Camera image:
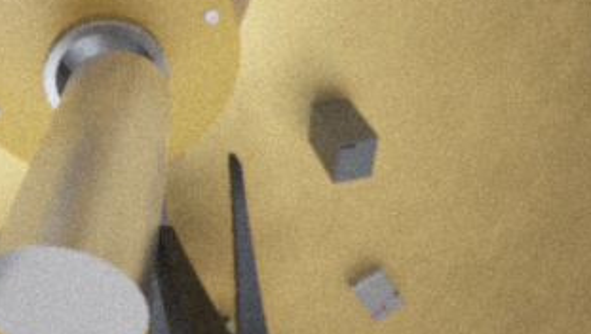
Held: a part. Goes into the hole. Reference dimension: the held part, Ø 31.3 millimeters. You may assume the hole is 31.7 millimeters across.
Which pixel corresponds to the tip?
(119, 99)
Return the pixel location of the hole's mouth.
(106, 80)
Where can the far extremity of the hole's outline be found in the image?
(111, 124)
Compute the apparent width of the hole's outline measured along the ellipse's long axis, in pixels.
103
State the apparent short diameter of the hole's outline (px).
91
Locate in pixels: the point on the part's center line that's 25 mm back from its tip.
(106, 145)
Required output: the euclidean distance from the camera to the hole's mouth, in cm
17.2 cm
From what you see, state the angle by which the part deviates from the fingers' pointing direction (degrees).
18
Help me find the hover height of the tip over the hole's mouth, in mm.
10.6
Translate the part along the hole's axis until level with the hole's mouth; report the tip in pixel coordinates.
(116, 82)
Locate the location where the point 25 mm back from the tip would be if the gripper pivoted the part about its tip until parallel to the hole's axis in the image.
(125, 147)
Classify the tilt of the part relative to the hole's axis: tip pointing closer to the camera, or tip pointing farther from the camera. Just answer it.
farther
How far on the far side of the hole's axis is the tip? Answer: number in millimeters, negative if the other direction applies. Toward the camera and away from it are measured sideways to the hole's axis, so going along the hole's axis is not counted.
1.0
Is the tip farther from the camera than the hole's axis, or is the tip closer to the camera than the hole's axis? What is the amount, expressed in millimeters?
1.0 mm farther
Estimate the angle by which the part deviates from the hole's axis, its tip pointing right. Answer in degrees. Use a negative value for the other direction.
11
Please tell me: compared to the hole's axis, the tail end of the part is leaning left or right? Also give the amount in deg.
11° left
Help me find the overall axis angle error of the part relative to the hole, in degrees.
11
